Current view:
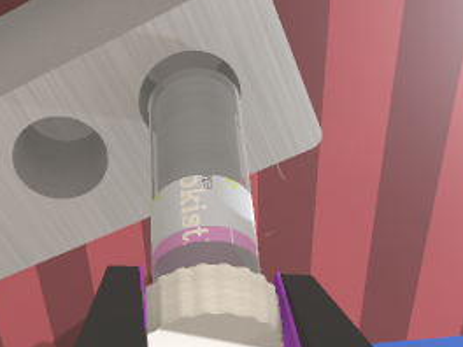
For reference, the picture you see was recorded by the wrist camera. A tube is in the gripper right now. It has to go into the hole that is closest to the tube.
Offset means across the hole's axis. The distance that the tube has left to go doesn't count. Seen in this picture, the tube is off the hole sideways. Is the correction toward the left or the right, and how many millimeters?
Toward the left, 1 mm
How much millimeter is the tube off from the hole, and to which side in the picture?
1 mm to the right
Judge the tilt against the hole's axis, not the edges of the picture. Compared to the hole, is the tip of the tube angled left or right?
Right.
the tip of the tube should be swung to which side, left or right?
left
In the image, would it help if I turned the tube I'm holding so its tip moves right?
No
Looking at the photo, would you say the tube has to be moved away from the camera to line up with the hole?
Yes
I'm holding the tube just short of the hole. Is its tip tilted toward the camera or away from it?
Toward the camera.
